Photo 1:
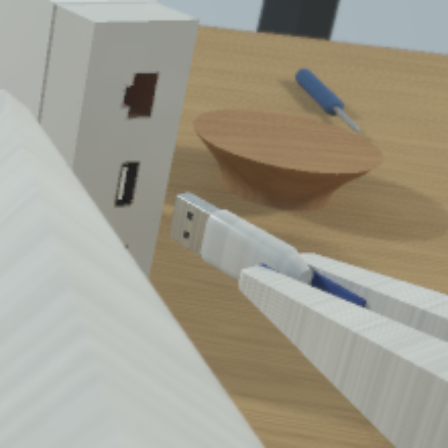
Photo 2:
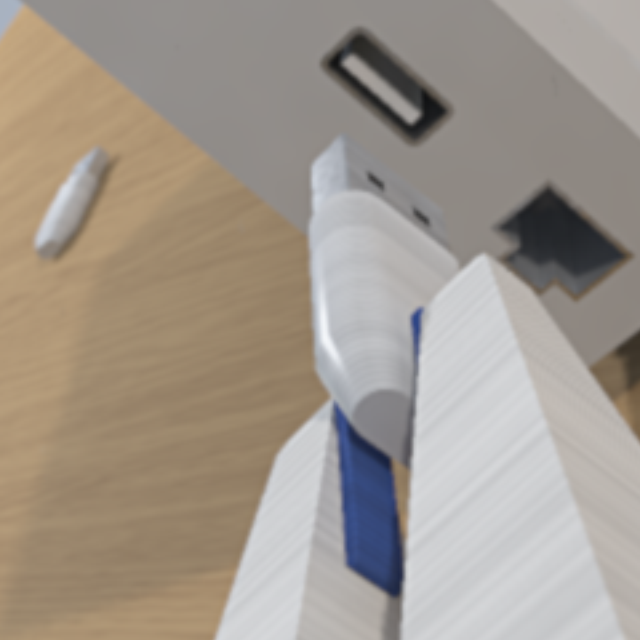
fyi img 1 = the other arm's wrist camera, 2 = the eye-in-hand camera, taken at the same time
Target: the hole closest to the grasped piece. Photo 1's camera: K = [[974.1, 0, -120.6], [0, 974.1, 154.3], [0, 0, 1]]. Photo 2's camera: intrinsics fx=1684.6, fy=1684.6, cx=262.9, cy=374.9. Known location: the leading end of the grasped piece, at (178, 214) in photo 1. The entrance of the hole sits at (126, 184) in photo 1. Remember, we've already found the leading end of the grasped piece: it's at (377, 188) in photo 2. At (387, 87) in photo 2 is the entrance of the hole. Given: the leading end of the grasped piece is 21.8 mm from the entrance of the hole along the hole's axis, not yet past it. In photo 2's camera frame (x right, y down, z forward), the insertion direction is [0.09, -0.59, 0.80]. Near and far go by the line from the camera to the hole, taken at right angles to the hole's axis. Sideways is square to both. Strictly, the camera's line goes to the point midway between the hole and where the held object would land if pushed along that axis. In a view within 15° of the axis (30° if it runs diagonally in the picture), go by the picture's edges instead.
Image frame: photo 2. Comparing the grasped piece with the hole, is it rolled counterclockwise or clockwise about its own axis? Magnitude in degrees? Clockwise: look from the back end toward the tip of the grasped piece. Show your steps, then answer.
Across its tip, its midline runs from (360, 205) to (394, 170)
Matched to the hole, that would run from (359, 205) to (395, 171)
So it's rolled about 2° counterclockwise
Answer: 2° counterclockwise
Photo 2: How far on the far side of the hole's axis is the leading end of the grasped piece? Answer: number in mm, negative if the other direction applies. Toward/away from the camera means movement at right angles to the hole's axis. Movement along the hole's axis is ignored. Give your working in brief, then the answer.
Photo 2: tip at (377, 188), hole at (387, 87)
Photo 1: tip at (178, 214), hole at (126, 184)
Let g be the gap along the axis, d the offset away from photo 2's camera, and s the offset to the right in photo 2
s ≈ -0.3 mm
In photo 2 it looks 8.9 mm out along the axis: 0.45 g + 0.89 d = 8.9
In photo 1 it looks 14.8 mm out along the axis: 0.68 g - 0.21 d + 0.7 s = 14.8
Solving: g = 21.8 mm, d = -1.0 mm
Answer: -1.0
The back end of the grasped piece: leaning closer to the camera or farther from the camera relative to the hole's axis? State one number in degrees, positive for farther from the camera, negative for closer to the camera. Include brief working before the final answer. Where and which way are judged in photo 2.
Tip at (377, 188)
30 mm back along its center line: (400, 366)
If it were straight, that would be at (363, 390)
The difference has a component of 25.3 px closer to the camera
At about 10.82 px/mm, that's 25.3 / 10.82 = 2.3 mm
Its back end leans asin(2.3 / 30) = 4° that way, so its tip points farther from the camera
Answer: -4
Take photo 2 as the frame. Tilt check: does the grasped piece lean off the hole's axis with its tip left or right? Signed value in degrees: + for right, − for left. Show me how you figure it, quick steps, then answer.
Tip at (377, 188)
30 mm back along its center line: (400, 366)
If it were straight, that would be at (363, 390)
The difference has a component of 35.0 px right
At about 13.5 px/mm, that's 35.0 / 13.5 = 2.6 mm
Its back end leans asin(2.6 / 30) = 5° that way, so its tip points left
Answer: -5
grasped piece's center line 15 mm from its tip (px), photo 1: (222, 240)
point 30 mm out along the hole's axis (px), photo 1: (196, 231)
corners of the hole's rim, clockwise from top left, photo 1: (122, 163), (138, 162), (130, 204), (115, 205)
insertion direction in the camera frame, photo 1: [-0.36, -0.37, 0.86]
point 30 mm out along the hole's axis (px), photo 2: (377, 247)
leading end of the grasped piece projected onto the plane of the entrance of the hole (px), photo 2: (384, 78)
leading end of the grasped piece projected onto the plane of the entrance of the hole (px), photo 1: (129, 181)
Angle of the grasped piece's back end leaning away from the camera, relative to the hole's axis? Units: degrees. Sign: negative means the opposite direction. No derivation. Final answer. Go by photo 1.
6
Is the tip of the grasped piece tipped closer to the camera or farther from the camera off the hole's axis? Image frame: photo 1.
closer
